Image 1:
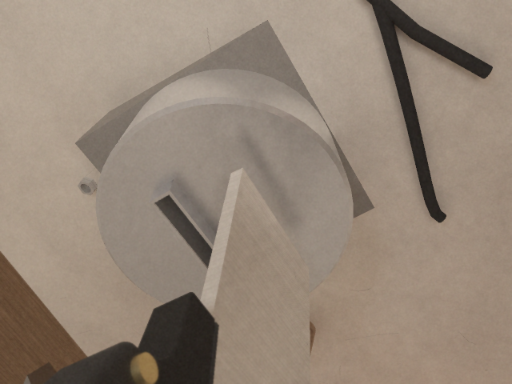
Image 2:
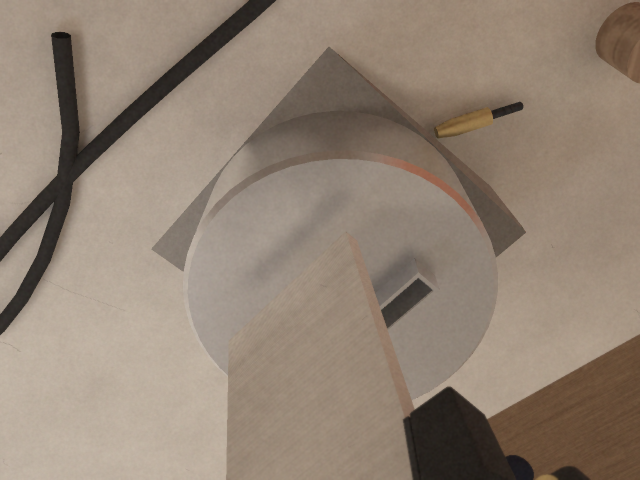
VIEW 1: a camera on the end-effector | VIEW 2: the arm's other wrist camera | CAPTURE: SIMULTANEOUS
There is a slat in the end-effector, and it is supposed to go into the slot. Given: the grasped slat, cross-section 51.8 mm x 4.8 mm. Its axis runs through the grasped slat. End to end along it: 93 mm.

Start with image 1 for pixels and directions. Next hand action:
Swing the slat's rear end 4 degrees to the right and 6 degrees nearer to the camera, pivoting on its tip. Twist it 2 degrees anticlockwise, as seen from its rear end. Shift the slat 26.6 mm to the left and 19.2 mm further from the camera. Then push it straight in.
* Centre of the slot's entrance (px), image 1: (201, 249)
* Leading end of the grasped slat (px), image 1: (272, 223)
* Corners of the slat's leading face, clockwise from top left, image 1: (231, 172), (242, 167), (308, 267), (298, 271)
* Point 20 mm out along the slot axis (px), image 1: (196, 280)
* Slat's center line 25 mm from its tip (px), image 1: (268, 269)
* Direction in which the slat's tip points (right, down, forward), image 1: [0.08, -0.56, 0.83]
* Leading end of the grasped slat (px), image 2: (290, 291)
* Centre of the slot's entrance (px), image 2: (366, 335)
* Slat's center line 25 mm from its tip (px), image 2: (297, 346)
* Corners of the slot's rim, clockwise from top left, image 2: (305, 376), (418, 278), (432, 290), (319, 386)
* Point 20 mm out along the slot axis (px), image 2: (370, 376)
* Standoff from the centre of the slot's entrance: 7.7 mm
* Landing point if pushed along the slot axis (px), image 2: (291, 278)
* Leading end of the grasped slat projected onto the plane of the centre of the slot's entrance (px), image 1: (271, 212)
